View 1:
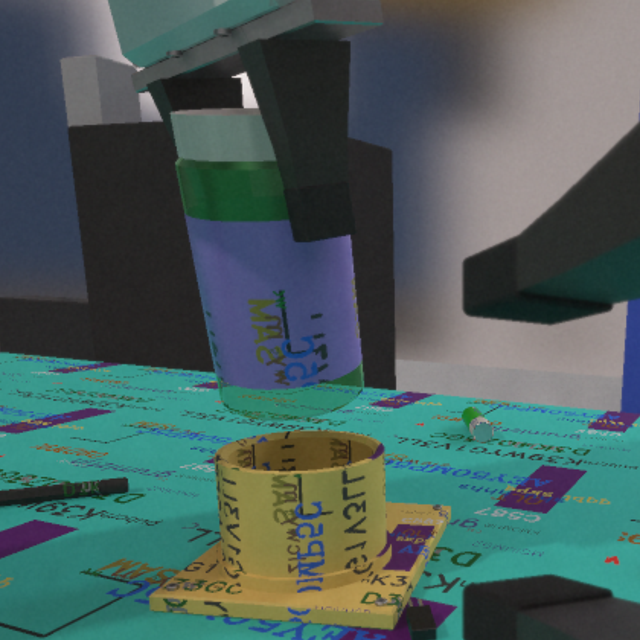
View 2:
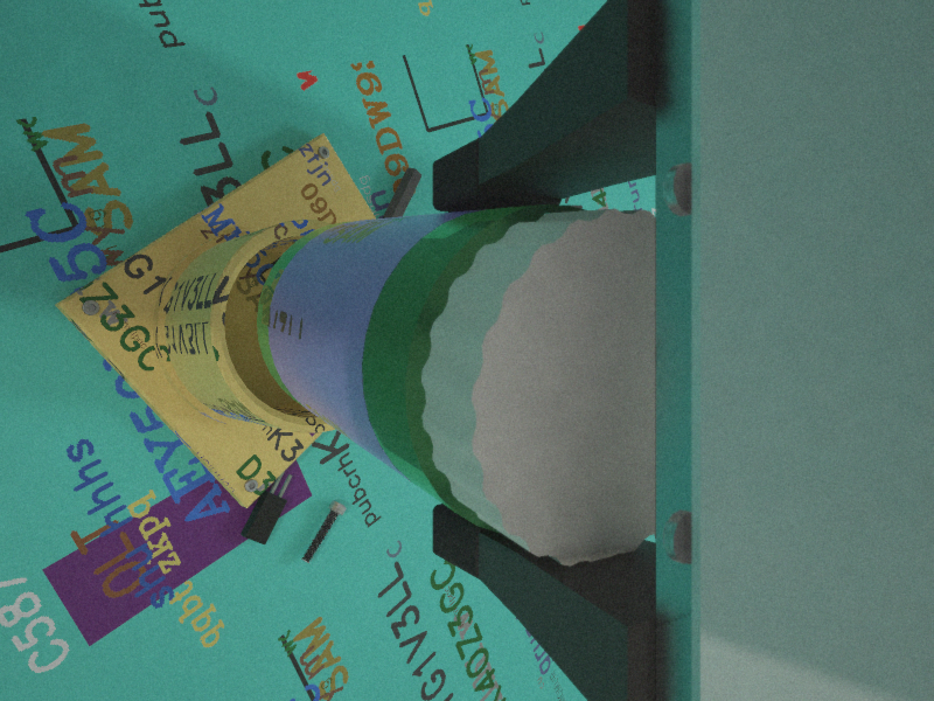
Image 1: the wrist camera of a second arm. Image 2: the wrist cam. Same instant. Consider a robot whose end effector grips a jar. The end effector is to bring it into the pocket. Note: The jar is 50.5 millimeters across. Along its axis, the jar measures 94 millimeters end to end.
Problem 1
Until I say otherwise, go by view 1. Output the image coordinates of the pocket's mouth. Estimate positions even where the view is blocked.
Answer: [301, 449]

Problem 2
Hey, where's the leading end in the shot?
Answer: [294, 393]

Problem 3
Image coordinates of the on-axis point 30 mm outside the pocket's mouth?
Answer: [297, 369]

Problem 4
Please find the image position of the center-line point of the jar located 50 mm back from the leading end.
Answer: [275, 255]

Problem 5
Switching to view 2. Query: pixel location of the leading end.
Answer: [354, 320]

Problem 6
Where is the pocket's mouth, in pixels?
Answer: [319, 326]

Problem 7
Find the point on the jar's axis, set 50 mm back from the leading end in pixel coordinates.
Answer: [453, 347]

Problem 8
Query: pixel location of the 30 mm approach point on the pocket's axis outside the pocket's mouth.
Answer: [378, 323]

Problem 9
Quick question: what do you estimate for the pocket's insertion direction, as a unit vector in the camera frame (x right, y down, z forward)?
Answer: [-0.67, 0.00, 0.74]

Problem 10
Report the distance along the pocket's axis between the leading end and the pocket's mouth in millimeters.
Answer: 21.1 mm

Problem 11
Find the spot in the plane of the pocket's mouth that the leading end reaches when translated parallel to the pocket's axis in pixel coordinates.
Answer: [314, 323]

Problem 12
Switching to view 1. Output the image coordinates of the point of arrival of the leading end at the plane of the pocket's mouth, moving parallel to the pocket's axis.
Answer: [297, 449]

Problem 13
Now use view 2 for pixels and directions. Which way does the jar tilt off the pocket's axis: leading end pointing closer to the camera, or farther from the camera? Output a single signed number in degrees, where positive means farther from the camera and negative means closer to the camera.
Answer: 10

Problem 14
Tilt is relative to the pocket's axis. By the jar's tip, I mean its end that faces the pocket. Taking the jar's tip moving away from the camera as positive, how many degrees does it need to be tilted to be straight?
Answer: -10°

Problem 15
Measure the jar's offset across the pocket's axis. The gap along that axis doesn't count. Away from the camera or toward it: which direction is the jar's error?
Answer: Toward the camera.

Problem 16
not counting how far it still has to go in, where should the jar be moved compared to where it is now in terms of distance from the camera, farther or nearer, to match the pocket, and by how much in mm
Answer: farther, 1.3 mm

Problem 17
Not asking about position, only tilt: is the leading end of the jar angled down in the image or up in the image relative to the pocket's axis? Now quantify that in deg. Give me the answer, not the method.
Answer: up, 7°

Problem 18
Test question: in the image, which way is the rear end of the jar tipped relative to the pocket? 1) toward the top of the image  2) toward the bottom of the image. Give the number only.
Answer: 2
